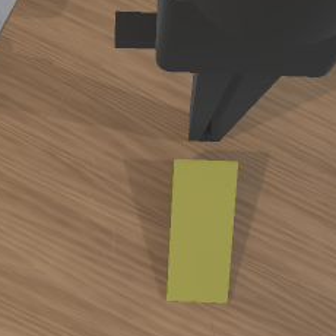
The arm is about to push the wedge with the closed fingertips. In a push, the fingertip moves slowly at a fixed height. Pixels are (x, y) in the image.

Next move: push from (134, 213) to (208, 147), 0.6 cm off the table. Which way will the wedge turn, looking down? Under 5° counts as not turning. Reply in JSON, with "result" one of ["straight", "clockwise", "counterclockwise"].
{"result": "clockwise"}
